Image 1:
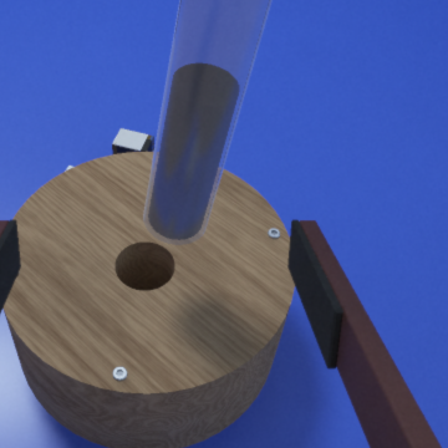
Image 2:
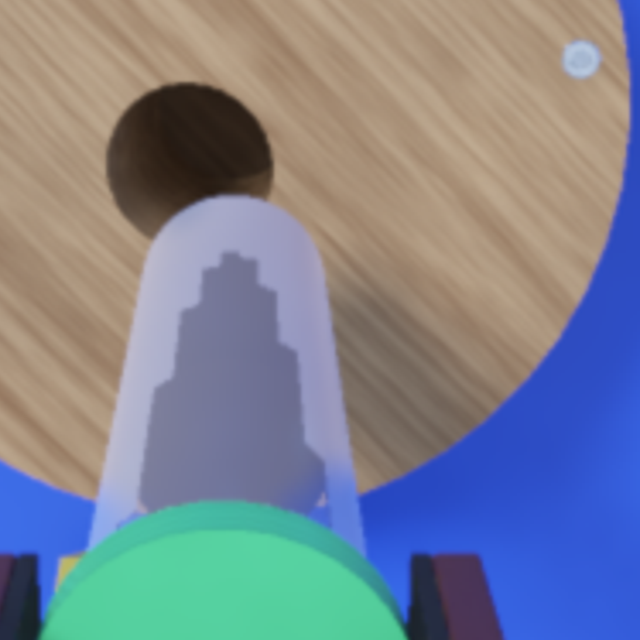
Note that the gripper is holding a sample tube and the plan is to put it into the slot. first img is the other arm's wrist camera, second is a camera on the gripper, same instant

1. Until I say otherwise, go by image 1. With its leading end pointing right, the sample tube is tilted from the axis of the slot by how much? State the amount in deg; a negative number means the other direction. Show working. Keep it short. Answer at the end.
Leading end at (174, 221)
50 mm back along its center line: (194, 135)
If it were straight, that would be at (179, 134)
The difference has a component of 15.3 px right
At about 2.68 px/mm, that's 15.3 / 2.68 = 5.7 mm
Its rear end leans asin(5.7 / 50) = 7° that way, so its leading end points left
=> -7

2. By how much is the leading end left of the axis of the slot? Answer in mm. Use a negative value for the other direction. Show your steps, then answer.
Leading end at (174, 221), slot at (145, 265)
Gap along the axis ≈ 44.0 mm
Pushed straight in, it lands at (171, 279)
Its miss has a component of 27.2 px right
Scale that way ≈ 2.05 px/mm
Offset = 27.2 / 2.05 = 13.3 mm
=> -13.3

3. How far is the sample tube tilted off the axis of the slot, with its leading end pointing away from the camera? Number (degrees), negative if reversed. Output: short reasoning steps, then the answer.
Leading end at (174, 221)
50 mm back along its center line: (194, 135)
If it were straight, that would be at (179, 134)
The difference has a component of 0.2 px away from the camera
At about 1.8 px/mm, that's 0.2 / 1.8 = 0.1 mm
Its rear end leans asin(0.1 / 50) = 0° that way
=> 0

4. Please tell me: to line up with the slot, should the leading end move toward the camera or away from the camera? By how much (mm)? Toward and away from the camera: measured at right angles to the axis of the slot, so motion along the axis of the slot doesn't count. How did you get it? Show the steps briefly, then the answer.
Image 1: leading end at (174, 221), slot at (145, 265)
Image 2: leading end at (233, 284), slot at (189, 168)
Let g be the gap along the axis, d the offset away from image 1's camera, and s the offset to the right in image 1
s ≈ 13.3 mm
In image 1 it looks 19.0 mm out along the axis: 0.59 g + 0.81 d - 0.03 s = 19.0
In image 2 it looks 10.5 mm out along the axis: 0.25 g - 0.81 d - 0.53 s = 10.5
Solving: g = 44.0 mm, d = -8.1 mm
=> 8.1 mm away
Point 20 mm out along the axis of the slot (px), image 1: (144, 240)
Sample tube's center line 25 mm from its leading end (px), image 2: (232, 331)
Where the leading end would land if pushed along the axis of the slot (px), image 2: (263, 217)
